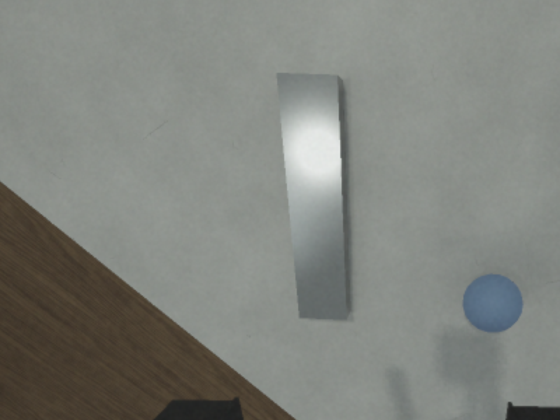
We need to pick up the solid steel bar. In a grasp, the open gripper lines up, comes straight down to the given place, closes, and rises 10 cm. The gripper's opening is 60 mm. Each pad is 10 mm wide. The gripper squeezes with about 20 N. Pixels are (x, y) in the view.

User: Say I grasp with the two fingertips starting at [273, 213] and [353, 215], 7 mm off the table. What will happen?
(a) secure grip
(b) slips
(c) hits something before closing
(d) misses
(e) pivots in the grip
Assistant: a
